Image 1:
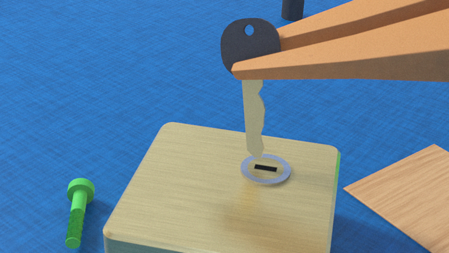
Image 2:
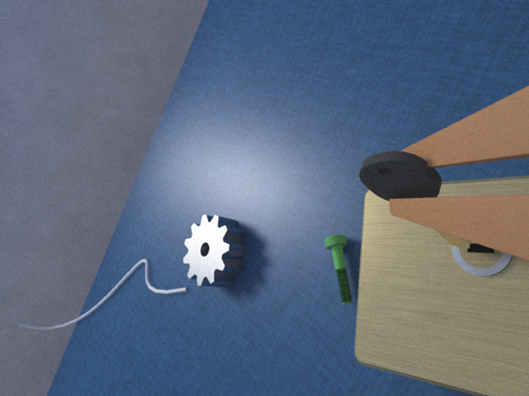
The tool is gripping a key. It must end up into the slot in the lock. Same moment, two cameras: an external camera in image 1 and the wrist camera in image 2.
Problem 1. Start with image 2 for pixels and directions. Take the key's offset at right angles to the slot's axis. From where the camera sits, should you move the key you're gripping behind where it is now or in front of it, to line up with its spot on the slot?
In front
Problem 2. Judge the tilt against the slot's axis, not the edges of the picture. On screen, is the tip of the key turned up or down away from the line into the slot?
down
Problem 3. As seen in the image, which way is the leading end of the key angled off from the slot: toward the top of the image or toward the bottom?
bottom
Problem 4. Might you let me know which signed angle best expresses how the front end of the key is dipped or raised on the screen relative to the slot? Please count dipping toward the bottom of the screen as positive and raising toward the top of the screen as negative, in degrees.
+16.1°
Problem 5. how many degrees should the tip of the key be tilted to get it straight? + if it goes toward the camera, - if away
-18.9°
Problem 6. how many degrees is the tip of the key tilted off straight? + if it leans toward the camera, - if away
+18.9°
